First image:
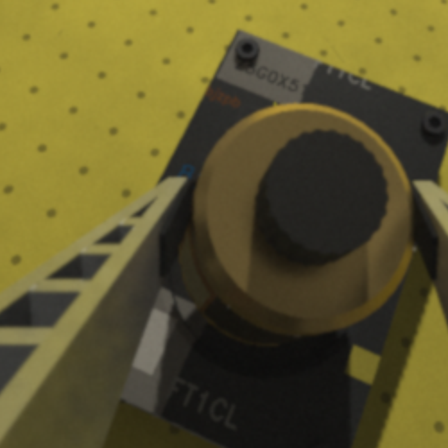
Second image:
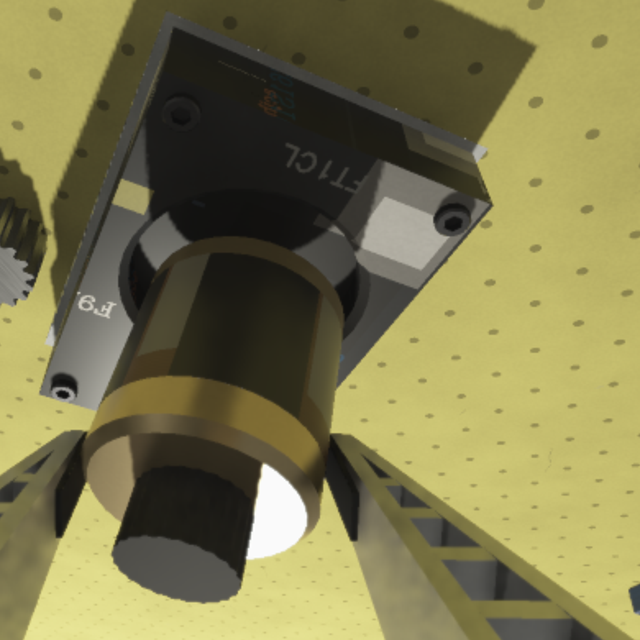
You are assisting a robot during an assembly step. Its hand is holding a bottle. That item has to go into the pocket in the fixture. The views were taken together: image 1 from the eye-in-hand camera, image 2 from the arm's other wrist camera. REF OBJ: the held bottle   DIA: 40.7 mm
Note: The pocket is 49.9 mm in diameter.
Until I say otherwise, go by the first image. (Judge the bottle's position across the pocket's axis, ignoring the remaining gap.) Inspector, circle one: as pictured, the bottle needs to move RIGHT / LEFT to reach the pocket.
Right
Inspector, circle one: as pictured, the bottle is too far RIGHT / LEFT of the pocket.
Left
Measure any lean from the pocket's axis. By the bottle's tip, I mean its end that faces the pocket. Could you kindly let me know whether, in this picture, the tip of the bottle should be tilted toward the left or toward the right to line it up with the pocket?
The tip should be tilted toward the right.
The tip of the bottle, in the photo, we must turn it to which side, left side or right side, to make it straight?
right
